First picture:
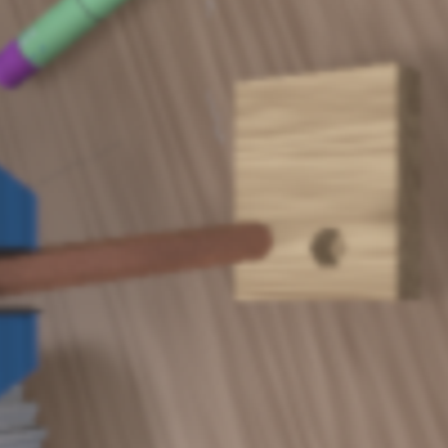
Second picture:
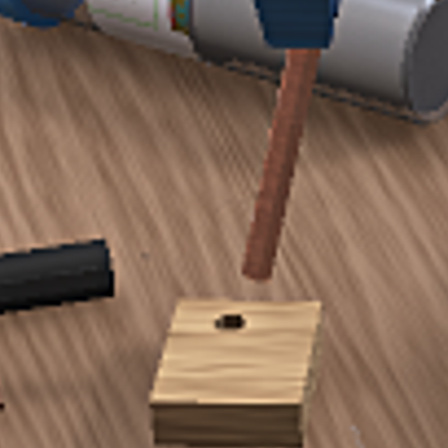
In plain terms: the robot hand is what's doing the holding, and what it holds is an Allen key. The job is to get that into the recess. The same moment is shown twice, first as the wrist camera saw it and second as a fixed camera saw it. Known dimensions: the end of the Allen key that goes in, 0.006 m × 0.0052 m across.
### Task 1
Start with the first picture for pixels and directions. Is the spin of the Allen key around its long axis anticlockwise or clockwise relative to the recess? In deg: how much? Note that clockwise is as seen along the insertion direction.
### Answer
Can't tell exactly from this view: somewhere between 43° clockwise and 14° clockwise. I'd look again from closer, or from another side.

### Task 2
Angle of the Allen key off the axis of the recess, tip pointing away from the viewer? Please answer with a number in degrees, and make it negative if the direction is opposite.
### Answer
-14

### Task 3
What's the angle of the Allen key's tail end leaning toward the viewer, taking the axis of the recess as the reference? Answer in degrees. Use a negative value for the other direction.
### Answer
-14

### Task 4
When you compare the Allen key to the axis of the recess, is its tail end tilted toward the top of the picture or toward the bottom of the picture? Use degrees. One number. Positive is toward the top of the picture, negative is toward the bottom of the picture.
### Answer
-7

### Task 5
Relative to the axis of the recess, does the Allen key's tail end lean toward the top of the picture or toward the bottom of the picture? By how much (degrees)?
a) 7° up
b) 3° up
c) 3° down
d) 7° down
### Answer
d

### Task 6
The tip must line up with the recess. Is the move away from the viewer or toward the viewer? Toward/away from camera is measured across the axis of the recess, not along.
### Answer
Toward

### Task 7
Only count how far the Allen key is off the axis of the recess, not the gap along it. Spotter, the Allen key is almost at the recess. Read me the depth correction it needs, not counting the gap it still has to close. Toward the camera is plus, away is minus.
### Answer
+6 mm
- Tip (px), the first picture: [261, 240]
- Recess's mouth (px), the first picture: [327, 247]
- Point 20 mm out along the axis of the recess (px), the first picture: [262, 245]
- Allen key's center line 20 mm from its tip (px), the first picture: [161, 253]
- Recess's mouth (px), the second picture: [229, 323]
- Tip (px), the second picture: [255, 275]
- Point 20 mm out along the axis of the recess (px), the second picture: [222, 224]
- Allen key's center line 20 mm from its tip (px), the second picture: [277, 172]
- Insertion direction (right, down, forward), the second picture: [0.03, 0.76, 0.64]
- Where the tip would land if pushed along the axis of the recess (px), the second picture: [259, 326]
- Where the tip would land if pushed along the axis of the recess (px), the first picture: [294, 241]
